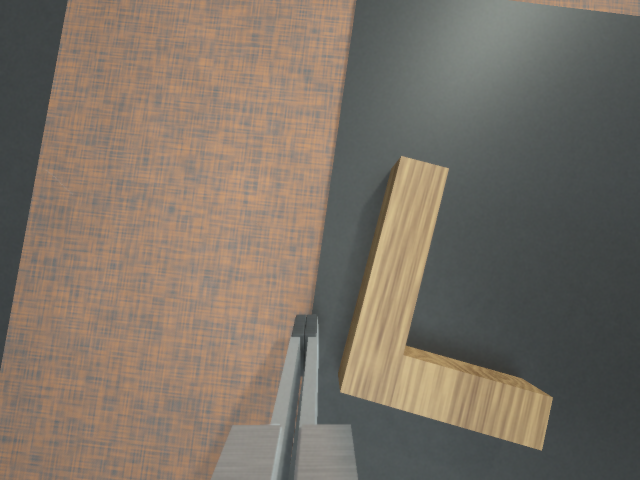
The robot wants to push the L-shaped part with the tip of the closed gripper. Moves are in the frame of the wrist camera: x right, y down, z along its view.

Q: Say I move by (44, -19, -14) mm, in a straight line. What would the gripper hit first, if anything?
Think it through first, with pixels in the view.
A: Path of the gripper's tip: (307, 332) to (383, 309)
Height above the table: 8 mm to 22 mm
After 22 mm, a finger hits the L-shaped part at (352, 347).
Answer: The L-shaped part
